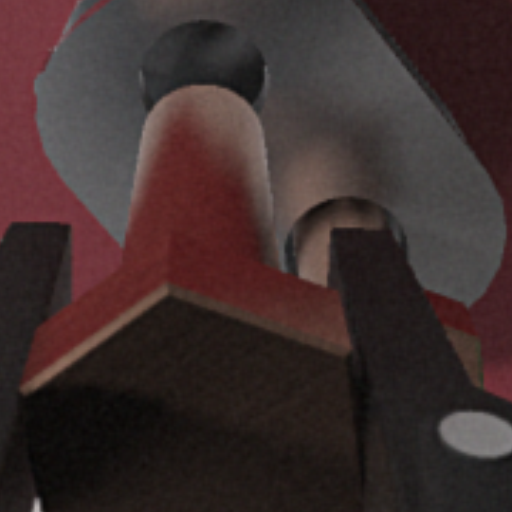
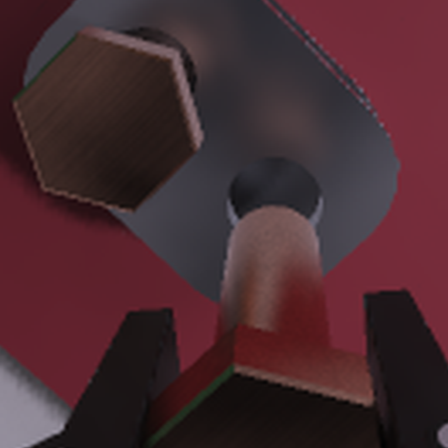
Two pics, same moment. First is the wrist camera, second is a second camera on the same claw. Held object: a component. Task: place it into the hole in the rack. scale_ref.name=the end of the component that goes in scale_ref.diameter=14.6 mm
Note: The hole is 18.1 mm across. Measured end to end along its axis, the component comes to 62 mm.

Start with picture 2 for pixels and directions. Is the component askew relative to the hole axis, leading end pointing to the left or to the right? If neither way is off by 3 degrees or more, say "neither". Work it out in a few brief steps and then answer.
Leading end at [273, 249]
50 mm back along its center line: [271, 420]
If it were straight, that would be at [270, 420]
The difference has a component of 0.2 px to the right
At about 9.42 px/mm, that's 0.2 / 9.42 = 0.0 mm
Its rear end leans asin(0.0 / 50) = 0° that way
So: neither

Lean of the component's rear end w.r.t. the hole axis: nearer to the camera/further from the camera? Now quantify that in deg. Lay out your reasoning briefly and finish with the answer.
If it were straight, the component would be seen about 21° from end-on
It's seen about 21° from end-on
Its rear end leans 21 - 21 = 0°
So: 0 degrees

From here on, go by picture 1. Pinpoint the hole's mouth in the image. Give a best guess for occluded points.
[203, 83]

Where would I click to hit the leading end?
[202, 143]

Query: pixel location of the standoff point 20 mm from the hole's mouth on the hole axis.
[203, 131]

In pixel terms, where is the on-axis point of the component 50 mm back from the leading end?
[198, 366]

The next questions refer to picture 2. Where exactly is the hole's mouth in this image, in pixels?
[274, 203]

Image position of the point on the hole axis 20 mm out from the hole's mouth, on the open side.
[273, 241]

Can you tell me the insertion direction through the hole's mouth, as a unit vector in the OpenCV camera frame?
[0.00, -0.27, 0.96]

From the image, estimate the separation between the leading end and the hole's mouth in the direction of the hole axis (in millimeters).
23.8 mm

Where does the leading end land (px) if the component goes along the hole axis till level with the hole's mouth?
[274, 203]

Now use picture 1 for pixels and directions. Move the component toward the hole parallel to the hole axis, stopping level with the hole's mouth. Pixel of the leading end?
[203, 83]

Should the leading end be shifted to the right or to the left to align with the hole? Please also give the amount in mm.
0.0 mm
